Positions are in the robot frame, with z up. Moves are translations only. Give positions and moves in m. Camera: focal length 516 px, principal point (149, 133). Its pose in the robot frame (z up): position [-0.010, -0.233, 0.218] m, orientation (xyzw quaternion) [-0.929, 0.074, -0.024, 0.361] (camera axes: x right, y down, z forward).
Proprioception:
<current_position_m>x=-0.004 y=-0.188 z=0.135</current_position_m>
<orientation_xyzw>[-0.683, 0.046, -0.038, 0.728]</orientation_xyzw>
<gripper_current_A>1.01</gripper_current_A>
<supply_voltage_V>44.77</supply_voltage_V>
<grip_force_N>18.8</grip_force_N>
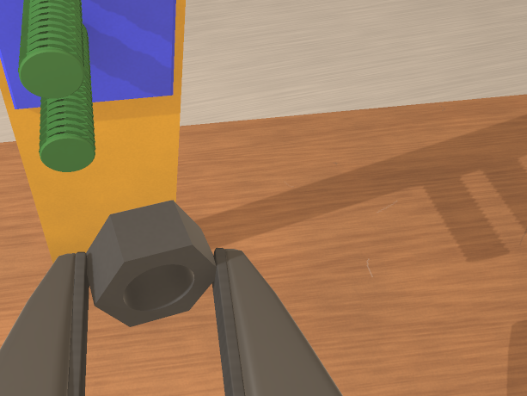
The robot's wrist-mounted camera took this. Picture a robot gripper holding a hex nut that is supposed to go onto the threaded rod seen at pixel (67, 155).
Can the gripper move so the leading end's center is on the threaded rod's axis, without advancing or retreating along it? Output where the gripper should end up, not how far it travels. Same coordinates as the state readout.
x=-0.017 y=-0.188 z=0.135

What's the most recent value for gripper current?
1.01 A
